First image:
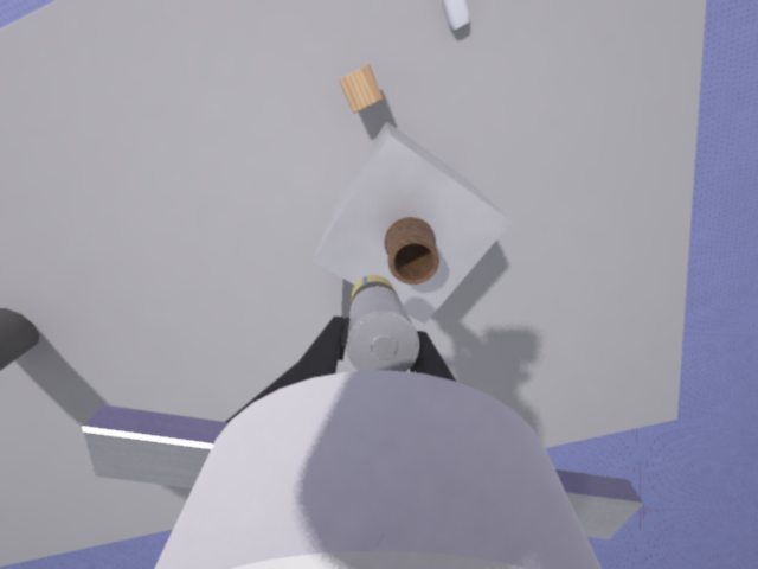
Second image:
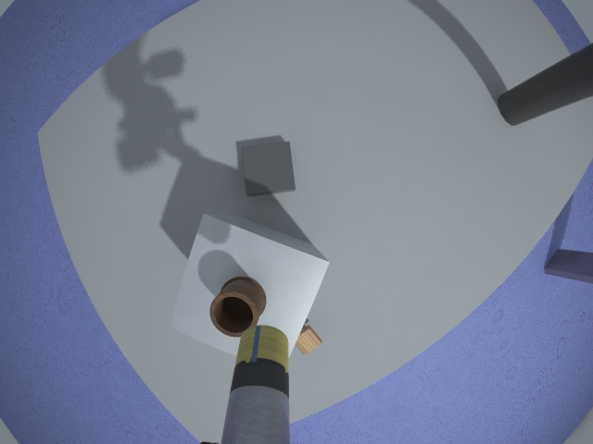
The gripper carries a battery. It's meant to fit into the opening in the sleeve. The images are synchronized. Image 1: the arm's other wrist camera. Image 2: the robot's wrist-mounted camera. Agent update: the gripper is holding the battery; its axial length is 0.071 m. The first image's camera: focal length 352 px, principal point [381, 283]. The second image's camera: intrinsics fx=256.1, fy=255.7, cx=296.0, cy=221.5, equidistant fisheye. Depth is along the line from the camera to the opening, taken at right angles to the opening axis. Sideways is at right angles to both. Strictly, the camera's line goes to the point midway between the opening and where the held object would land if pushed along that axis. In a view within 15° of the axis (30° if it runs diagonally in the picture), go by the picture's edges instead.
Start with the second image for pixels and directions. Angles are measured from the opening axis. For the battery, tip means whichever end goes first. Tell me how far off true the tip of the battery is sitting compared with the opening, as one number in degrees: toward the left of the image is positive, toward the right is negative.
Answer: 7.4°
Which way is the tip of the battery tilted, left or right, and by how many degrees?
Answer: Left, 7.4 degrees
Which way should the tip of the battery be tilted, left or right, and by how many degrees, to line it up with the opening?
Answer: Right, 7.4 degrees
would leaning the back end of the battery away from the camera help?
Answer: no
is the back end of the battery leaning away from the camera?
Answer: yes
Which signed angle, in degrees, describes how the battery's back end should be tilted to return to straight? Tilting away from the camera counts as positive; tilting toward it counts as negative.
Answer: -16.9°
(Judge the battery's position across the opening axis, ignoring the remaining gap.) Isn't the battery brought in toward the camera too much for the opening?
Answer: Yes
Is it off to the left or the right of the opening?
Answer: right
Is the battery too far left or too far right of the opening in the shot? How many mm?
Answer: Right, 19.4 mm
